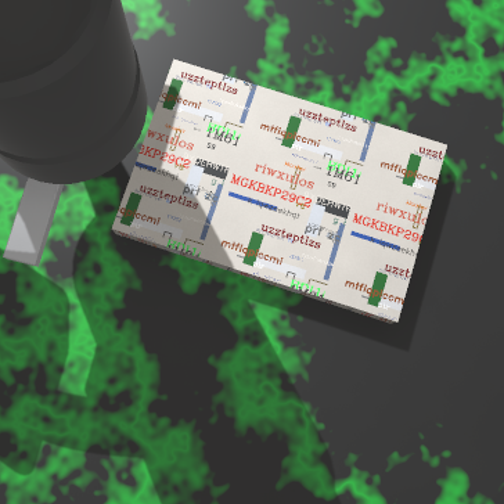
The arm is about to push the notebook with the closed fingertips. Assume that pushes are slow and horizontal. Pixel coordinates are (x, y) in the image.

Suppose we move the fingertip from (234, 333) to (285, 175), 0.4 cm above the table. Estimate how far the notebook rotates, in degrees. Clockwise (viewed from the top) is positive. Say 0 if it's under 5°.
0
